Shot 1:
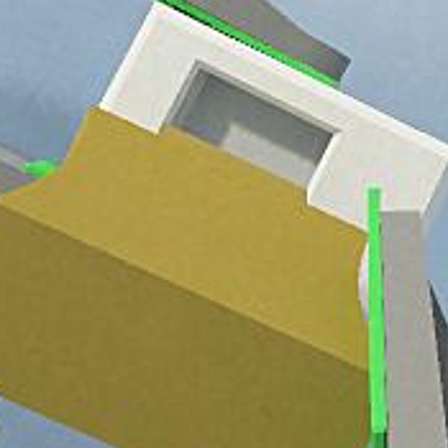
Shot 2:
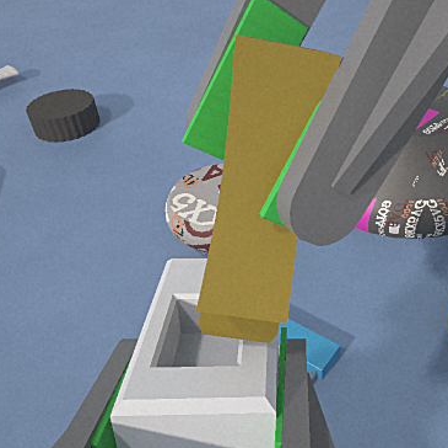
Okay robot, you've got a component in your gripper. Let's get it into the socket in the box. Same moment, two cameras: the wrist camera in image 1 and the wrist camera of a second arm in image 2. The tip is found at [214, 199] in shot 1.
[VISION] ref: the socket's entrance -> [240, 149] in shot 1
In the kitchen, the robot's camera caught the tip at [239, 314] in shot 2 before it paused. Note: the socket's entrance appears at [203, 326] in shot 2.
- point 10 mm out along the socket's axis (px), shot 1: [230, 148]
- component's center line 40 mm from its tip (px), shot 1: [169, 335]
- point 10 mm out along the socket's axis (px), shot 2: [198, 280]
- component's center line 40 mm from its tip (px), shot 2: [277, 88]
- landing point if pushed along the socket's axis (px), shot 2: [239, 325]
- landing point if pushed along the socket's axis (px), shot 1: [217, 198]

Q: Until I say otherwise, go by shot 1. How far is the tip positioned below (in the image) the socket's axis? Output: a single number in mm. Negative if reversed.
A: 5.9

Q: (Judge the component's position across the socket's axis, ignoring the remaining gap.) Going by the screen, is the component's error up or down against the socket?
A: The error is down on the screen.

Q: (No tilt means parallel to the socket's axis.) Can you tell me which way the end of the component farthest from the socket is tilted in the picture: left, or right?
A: Right

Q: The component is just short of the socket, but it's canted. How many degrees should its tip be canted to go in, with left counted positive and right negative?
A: -3°

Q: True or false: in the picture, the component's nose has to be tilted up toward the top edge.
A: False

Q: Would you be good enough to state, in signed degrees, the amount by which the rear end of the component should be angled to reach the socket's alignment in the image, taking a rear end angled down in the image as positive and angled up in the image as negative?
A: -13°

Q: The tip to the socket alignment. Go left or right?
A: right

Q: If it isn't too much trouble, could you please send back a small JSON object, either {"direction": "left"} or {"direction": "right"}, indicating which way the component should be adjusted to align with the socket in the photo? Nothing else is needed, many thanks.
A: {"direction": "right"}

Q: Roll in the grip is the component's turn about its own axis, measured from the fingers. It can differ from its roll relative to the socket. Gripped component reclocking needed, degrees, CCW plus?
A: +27°
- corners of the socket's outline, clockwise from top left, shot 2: [176, 296], [243, 295], [236, 362], [155, 364]
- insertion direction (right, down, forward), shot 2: [0.00, 0.89, 0.45]

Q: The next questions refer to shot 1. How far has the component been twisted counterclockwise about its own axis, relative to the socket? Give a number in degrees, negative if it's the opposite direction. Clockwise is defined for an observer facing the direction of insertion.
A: 1

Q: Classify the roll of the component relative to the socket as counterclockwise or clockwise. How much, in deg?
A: counterclockwise, 1°

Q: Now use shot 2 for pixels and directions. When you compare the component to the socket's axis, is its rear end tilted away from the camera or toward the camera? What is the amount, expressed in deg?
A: away, 7°

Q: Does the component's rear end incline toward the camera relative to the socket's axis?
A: no
